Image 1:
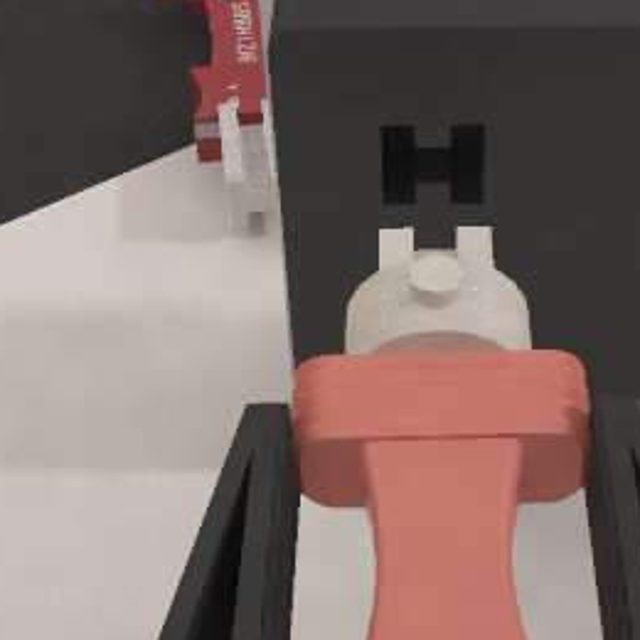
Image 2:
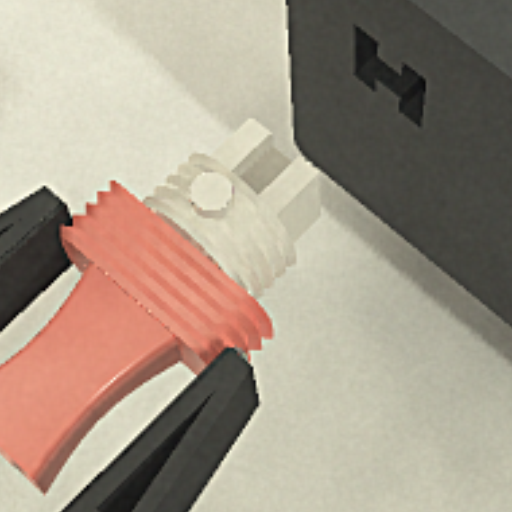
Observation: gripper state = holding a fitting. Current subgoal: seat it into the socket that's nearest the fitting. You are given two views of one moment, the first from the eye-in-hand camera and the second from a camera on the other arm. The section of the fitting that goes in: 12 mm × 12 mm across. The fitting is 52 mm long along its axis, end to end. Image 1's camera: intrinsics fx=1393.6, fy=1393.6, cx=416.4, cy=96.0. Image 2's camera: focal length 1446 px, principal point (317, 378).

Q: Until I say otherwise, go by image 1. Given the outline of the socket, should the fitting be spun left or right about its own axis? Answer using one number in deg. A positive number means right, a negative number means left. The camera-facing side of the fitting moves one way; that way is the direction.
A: 1

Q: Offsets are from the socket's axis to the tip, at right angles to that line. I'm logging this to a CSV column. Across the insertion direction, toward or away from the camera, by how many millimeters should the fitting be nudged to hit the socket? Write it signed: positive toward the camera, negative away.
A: -2

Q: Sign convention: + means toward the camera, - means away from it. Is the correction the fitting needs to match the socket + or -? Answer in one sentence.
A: The correction is -.

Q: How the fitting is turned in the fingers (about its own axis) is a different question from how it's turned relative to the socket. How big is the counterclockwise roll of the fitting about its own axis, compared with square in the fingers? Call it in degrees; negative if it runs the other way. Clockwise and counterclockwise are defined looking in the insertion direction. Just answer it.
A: 0
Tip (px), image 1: (435, 265)
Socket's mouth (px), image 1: (432, 165)
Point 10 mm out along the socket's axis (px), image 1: (434, 220)
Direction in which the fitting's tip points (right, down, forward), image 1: [-0.01, -0.60, 0.80]
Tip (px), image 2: (288, 166)
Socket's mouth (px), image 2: (388, 77)
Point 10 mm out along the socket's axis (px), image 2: (338, 125)
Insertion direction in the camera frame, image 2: [0.68, -0.69, 0.24]
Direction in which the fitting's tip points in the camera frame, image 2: [0.68, -0.69, 0.24]
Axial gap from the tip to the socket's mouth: 20 mm
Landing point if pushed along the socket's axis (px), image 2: (389, 69)
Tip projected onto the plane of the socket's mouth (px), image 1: (432, 152)

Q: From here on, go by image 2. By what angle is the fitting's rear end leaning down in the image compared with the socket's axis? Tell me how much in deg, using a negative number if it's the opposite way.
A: 0
